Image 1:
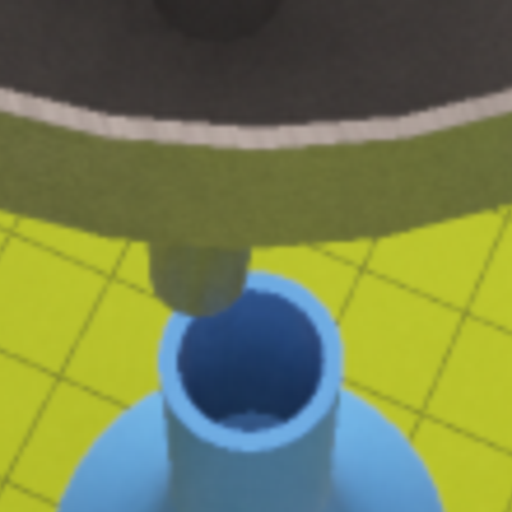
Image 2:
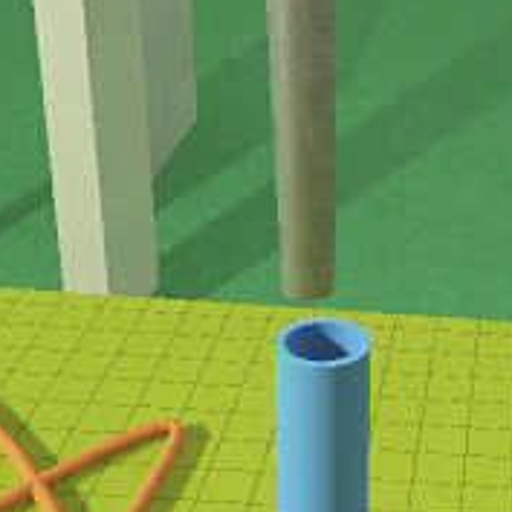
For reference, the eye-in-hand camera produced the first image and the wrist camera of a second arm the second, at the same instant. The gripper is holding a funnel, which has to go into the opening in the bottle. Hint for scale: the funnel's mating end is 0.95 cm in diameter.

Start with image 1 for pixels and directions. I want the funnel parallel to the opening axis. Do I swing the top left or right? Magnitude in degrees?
2 degrees left
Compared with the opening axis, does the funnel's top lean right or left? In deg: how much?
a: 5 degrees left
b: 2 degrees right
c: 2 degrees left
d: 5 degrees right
b
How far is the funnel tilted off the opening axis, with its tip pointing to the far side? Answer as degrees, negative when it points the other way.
0
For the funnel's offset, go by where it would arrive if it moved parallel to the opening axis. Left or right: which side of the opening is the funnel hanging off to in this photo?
left
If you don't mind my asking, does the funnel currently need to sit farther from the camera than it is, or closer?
closer
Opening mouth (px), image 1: (251, 359)
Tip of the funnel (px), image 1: (198, 269)
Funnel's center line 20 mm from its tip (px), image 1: (205, 168)
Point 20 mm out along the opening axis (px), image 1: (251, 272)
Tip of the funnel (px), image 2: (308, 289)
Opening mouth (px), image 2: (322, 341)
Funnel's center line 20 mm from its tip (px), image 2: (305, 161)
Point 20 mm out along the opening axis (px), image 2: (322, 224)
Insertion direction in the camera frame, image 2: [-0.08, 0.89, 0.44]
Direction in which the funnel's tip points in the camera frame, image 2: [-0.06, 0.91, 0.41]
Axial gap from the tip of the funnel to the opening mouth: 11.7 mm
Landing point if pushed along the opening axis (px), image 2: (309, 358)
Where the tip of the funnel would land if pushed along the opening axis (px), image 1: (201, 320)
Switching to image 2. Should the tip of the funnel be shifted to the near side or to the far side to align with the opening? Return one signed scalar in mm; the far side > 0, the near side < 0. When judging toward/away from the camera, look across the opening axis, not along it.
4.8
